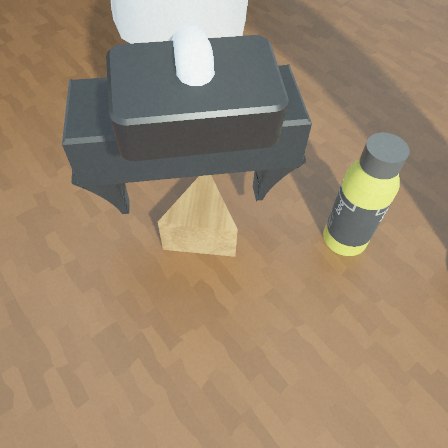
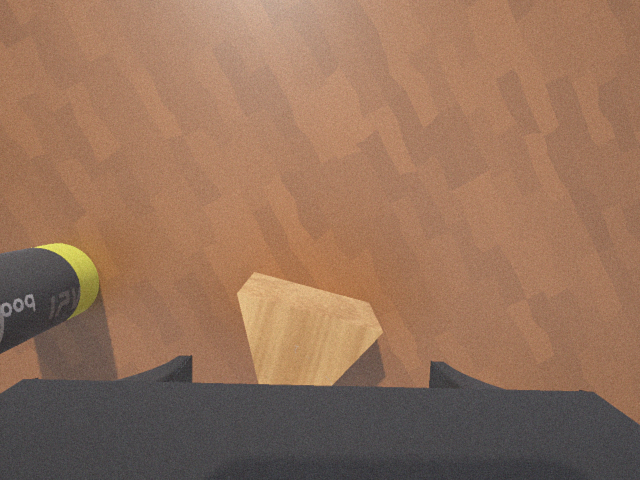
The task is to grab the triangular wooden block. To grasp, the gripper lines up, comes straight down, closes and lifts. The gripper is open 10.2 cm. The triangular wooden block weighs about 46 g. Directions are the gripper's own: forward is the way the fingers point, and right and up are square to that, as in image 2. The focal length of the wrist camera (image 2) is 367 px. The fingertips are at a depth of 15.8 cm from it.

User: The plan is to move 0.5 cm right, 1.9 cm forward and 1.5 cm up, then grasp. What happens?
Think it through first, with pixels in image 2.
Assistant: Open fingertips: (215, 324) and (429, 329)
Their height above the table: 1.7 cm
Way in: clear.
The fingers overlap it by 2.4 cm from their tips.
Width at the pads: 5.6 cm
Once gripped, the pads press on it about 5° from head-on.
Weight: about 46 g
Center of mass: (300, 339), 0.8 cm horizontally from the middle of where it's gripped
The pads can hold that.
Answer: It's held firmly, and lifts cleanly.
